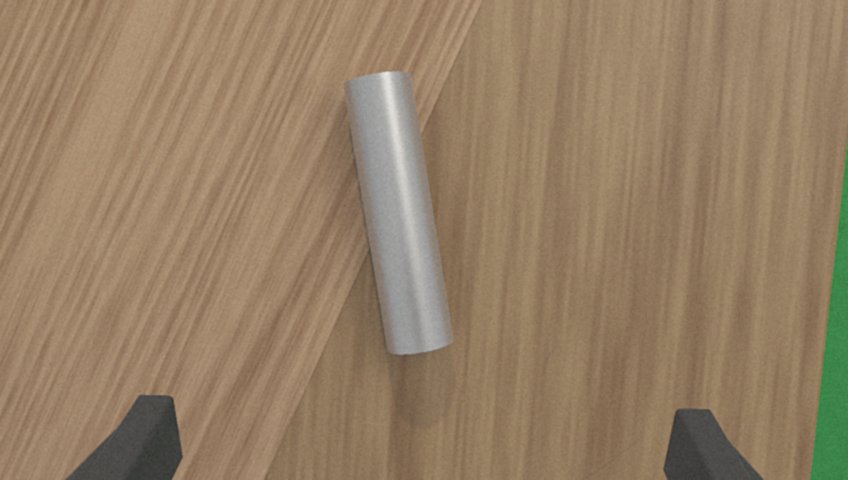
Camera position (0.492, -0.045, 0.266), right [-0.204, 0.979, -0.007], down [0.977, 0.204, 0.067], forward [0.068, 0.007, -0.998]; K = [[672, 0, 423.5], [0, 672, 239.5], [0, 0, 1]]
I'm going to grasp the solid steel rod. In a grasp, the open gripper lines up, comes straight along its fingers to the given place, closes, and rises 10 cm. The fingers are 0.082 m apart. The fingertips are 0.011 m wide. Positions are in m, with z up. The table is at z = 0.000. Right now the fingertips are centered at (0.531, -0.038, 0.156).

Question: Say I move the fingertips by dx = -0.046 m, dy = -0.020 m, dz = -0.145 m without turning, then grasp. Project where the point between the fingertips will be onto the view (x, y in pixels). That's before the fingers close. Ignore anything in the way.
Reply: (400, 169)

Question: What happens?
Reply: It's held firmly, and lifts cleanly.
